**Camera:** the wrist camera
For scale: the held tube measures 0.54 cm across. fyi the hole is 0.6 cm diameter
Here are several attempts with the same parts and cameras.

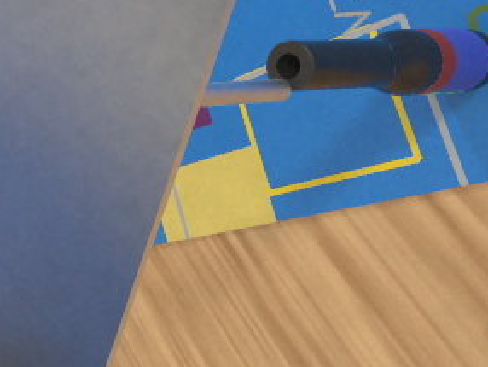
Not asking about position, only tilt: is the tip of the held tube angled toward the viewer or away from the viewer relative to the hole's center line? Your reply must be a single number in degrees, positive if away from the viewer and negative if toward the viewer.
-5

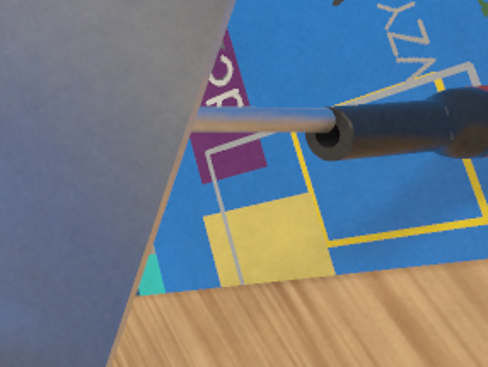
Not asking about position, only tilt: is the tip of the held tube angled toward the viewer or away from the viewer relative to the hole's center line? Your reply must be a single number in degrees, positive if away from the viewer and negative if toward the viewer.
-6

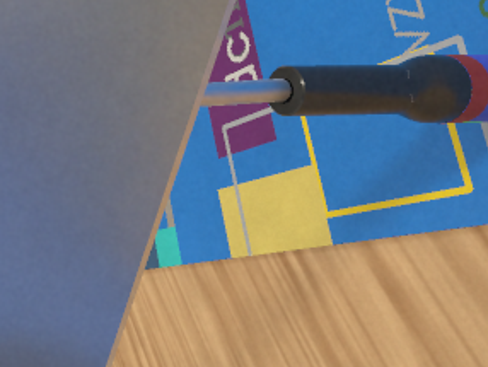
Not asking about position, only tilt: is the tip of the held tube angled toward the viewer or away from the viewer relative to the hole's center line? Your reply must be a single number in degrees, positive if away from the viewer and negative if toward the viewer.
+7

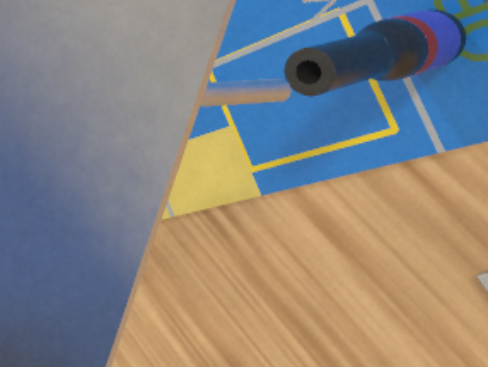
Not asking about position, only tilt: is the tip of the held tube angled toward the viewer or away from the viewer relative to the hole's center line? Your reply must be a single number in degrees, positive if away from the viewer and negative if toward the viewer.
-12

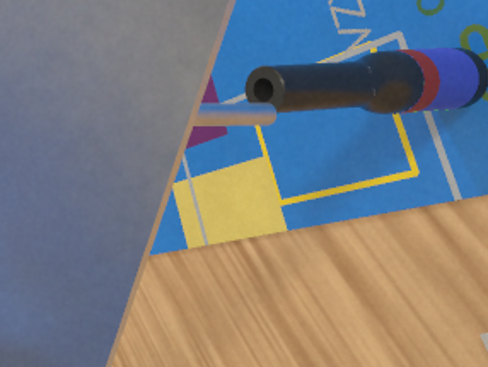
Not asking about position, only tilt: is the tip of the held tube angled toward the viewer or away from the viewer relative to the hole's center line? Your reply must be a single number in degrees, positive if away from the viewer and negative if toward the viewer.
+2

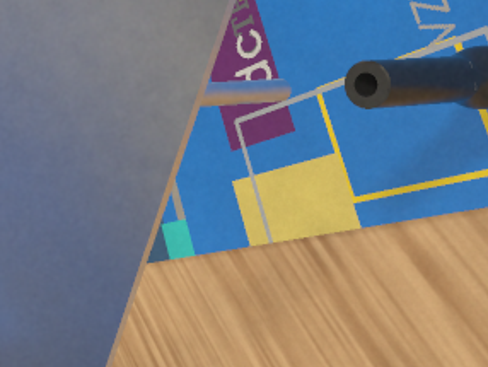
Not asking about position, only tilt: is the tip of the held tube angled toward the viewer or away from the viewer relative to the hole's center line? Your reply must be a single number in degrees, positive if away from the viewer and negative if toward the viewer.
0
